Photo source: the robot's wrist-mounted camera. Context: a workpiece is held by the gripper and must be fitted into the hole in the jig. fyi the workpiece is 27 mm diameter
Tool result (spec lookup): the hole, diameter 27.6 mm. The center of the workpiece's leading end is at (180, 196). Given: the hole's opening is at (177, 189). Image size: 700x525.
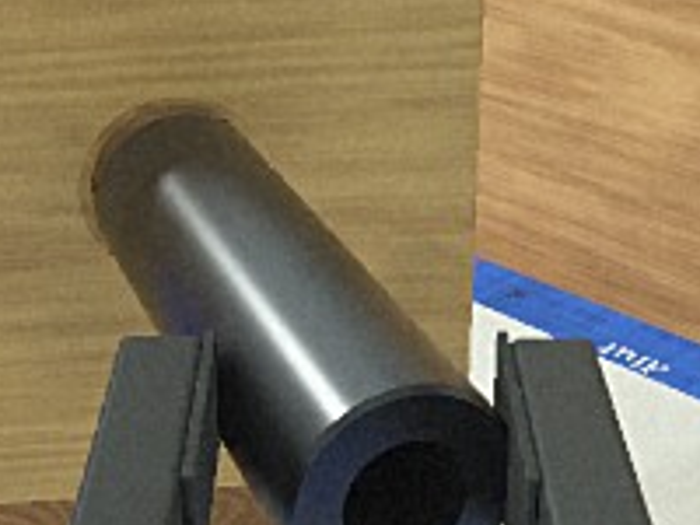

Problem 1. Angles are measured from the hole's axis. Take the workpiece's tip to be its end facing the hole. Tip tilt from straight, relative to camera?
2° toward the camera.
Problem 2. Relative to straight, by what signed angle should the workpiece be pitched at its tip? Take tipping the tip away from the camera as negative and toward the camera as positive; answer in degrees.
-2°
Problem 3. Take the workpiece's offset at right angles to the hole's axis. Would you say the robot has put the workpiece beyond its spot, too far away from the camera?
No
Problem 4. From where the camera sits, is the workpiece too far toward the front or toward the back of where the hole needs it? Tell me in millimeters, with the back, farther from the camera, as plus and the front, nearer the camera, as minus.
-3.8 mm
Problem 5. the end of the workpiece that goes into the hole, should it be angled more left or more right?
right
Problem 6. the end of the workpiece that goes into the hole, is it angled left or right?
left
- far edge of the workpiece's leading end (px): (191, 274)
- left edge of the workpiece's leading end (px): (95, 217)
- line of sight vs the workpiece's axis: 27 degrees
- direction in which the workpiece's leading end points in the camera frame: [-0.34, -0.34, 0.88]
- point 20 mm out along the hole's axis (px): (184, 240)
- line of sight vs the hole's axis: 22 degrees
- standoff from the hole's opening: 12.2 mm
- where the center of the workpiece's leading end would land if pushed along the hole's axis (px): (176, 167)
